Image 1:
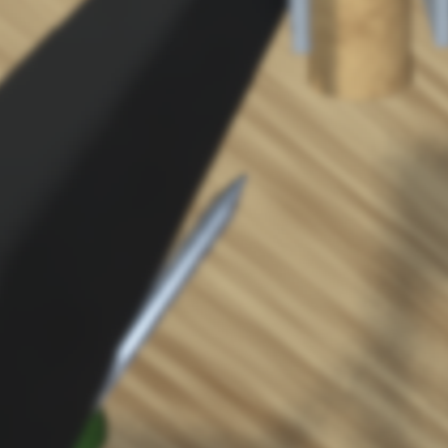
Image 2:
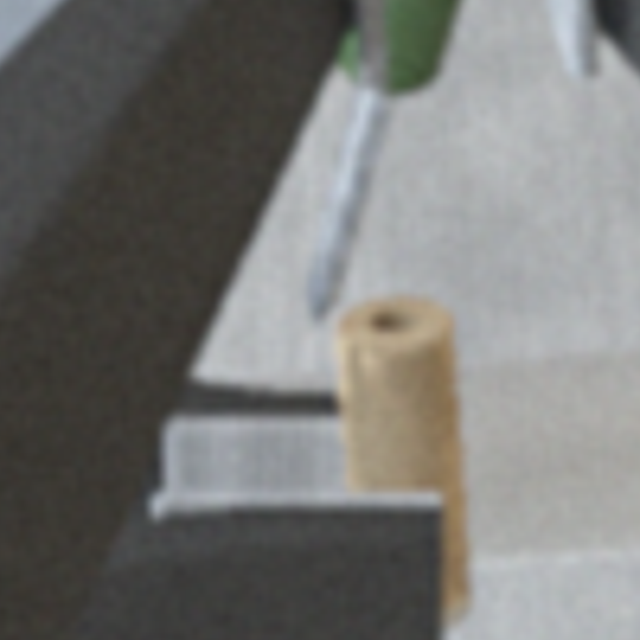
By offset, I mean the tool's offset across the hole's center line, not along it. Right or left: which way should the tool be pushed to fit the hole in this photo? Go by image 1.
It should be pushed to the right.

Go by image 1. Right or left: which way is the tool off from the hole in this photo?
It's off to the left.

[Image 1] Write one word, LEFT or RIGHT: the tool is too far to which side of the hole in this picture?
LEFT

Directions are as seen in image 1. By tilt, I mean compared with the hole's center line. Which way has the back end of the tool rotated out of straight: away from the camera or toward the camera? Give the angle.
Away from the camera, 14°

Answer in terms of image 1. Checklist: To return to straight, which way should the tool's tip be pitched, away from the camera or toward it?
The tip should be pitched 14° away from the camera.

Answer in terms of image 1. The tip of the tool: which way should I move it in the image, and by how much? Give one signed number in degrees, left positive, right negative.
32°

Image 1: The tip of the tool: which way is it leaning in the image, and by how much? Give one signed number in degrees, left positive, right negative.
-32°

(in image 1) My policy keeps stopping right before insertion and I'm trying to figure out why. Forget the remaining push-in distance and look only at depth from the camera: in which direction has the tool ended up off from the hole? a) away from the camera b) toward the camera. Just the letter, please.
b
